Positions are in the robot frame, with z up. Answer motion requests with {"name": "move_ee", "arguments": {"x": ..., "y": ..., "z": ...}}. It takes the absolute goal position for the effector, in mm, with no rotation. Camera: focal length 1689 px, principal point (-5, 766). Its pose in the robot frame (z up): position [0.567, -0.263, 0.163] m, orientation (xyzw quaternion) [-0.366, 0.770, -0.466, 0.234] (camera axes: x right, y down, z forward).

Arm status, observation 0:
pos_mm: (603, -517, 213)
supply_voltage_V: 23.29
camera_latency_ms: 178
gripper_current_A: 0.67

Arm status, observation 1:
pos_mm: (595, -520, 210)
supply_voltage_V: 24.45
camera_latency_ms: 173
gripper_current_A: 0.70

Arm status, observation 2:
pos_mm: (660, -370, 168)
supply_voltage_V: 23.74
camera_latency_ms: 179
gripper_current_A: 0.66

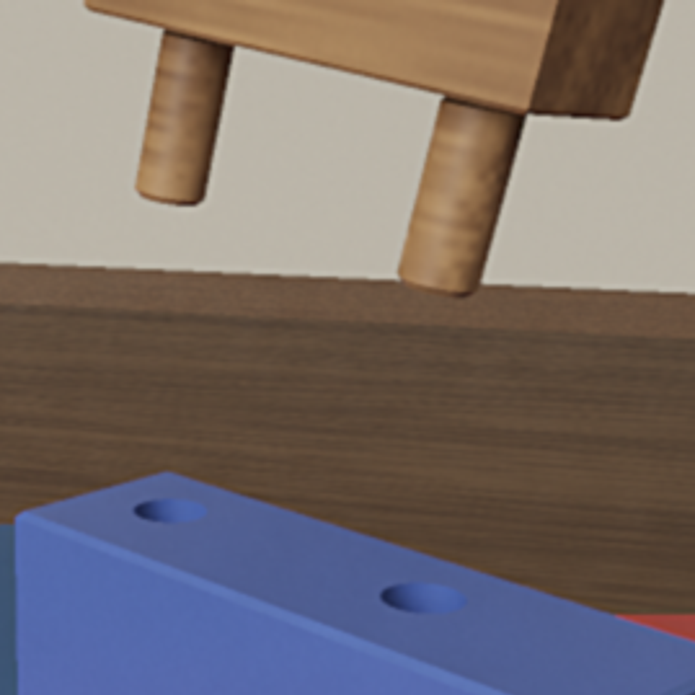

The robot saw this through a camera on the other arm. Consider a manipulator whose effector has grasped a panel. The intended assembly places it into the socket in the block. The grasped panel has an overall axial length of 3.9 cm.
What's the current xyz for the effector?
(660, -370, 168)
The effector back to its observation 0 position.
{"name": "move_ee", "arguments": {"x": 603, "y": -517, "z": 213}}
